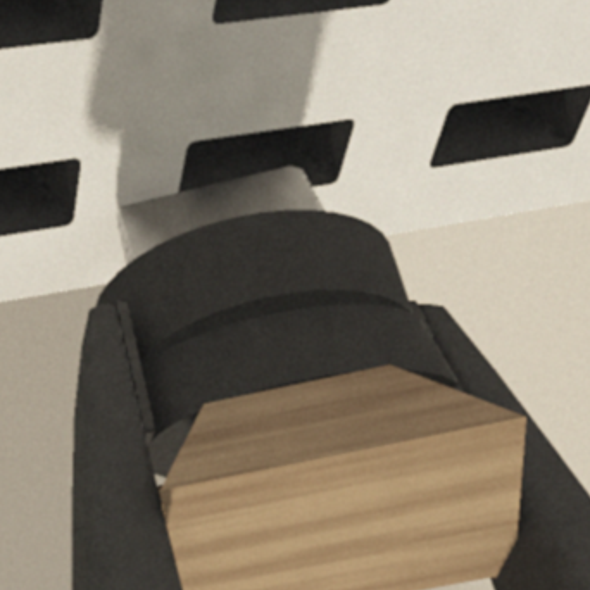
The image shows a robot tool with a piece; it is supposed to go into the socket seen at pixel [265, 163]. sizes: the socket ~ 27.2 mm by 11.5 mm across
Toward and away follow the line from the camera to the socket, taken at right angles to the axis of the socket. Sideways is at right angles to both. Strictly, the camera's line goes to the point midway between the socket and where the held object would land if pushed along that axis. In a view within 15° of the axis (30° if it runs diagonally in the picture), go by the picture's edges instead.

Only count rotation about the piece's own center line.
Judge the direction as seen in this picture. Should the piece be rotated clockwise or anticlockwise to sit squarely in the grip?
Clockwise

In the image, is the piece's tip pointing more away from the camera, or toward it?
Away

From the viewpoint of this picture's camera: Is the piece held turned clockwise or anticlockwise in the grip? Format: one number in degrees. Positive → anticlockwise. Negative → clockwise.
17

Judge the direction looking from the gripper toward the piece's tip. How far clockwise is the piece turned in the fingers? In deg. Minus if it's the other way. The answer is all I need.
-17

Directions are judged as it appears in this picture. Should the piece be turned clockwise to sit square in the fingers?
Yes
